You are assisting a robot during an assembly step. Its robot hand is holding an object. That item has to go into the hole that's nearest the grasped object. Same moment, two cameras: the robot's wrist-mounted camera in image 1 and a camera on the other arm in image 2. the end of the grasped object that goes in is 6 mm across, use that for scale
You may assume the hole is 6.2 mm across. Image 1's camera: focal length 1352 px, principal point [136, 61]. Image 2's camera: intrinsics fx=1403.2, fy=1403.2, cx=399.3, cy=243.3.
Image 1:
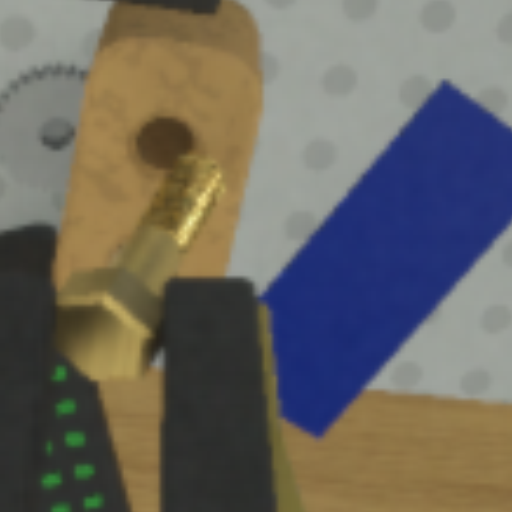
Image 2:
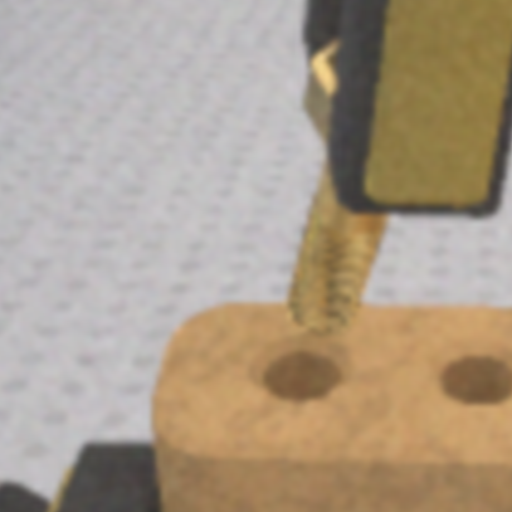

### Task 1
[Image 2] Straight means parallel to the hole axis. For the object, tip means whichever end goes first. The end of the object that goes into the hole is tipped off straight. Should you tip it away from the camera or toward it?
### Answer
toward
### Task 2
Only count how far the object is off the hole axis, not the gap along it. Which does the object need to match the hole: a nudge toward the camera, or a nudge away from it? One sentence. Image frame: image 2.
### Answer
It needs a nudge toward the camera.
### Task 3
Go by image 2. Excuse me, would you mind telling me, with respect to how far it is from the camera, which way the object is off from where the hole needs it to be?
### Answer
Too far from the camera
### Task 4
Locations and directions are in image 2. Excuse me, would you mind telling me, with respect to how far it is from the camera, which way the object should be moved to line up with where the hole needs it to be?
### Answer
Nearer the camera
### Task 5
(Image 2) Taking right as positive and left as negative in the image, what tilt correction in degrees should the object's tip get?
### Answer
11.2°
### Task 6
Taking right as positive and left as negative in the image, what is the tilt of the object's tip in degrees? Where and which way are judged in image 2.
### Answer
-11.2°
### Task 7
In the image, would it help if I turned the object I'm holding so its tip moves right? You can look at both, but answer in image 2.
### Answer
Yes
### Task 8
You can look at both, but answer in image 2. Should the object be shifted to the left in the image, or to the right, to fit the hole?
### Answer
It should be shifted to the left.
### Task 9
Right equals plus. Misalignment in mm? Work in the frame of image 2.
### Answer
1.8 mm
